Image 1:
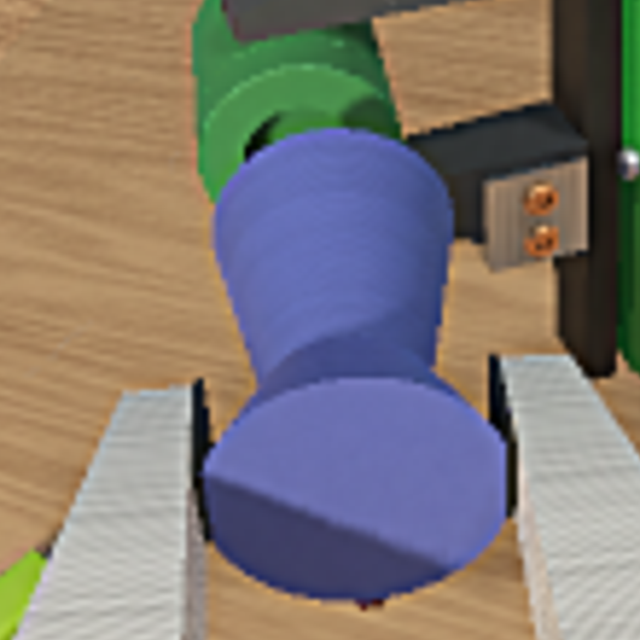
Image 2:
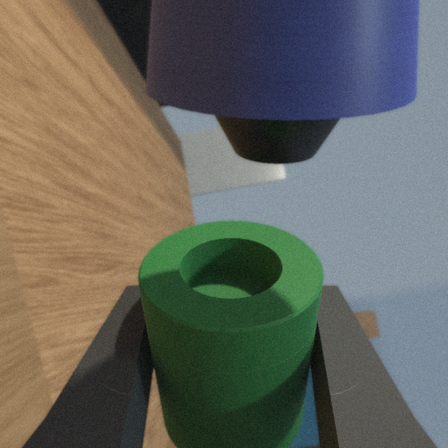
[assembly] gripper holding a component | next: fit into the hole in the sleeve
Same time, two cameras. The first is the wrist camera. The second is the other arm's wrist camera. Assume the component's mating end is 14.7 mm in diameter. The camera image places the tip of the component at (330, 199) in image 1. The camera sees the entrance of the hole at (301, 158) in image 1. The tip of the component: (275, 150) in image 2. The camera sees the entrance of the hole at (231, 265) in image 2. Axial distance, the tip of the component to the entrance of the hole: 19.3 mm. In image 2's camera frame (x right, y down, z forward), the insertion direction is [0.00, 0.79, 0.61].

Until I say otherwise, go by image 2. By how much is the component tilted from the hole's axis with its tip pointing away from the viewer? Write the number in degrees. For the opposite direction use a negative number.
-3

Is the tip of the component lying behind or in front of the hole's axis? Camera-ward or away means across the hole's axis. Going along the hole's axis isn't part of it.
In front

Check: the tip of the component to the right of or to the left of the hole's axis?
Right

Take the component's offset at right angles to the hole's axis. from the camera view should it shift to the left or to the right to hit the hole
to the left
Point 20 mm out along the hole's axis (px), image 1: (314, 242)
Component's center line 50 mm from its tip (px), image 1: (355, 482)
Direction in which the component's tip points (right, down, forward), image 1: [-0.06, -0.61, 0.79]
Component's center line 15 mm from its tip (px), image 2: (282, 3)
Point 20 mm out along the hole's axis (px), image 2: (229, 136)
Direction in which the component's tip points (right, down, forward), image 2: [0.00, 0.82, 0.57]
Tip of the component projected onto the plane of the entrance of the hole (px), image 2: (268, 275)
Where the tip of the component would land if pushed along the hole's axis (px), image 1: (316, 120)

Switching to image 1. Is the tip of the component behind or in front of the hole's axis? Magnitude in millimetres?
In front, 5.5 mm
